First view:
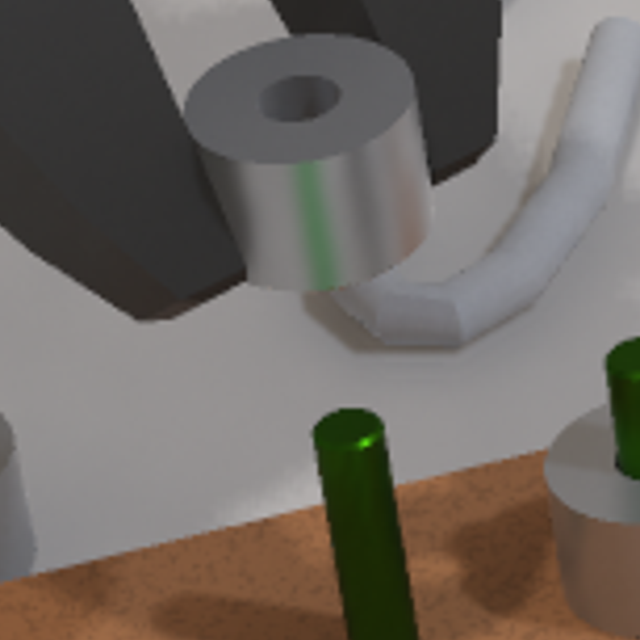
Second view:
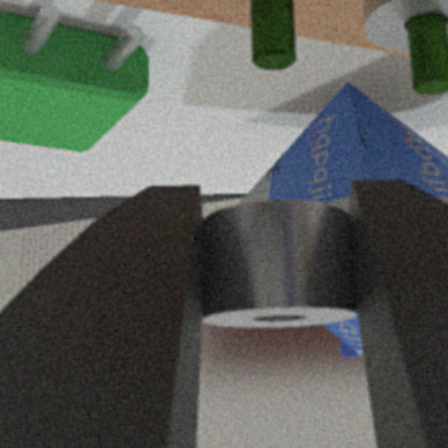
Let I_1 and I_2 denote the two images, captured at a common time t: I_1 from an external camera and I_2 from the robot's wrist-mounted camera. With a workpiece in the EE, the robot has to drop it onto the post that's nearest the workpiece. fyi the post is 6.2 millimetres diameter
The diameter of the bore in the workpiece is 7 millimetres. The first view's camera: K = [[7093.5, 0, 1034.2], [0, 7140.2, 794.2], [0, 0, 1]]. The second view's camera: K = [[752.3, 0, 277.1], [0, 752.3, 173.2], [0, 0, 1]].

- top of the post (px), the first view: (347, 426)
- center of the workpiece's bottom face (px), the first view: (320, 228)
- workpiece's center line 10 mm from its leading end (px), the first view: (303, 127)
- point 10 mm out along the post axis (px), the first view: (330, 329)
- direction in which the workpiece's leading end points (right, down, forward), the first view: [0.08, 0.78, 0.63]
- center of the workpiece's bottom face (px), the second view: (276, 218)
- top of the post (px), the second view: (274, 62)
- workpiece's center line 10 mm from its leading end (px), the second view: (278, 295)
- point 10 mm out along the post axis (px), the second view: (276, 131)
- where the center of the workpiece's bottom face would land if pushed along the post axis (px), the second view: (271, 68)
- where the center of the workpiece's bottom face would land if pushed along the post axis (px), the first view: (356, 437)
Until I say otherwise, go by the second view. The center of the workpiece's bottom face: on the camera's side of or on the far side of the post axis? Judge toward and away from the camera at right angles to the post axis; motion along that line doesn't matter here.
far side
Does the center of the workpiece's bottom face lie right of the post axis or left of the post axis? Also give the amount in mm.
left, 0.5 mm
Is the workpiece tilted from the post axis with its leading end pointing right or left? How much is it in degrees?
0.0°
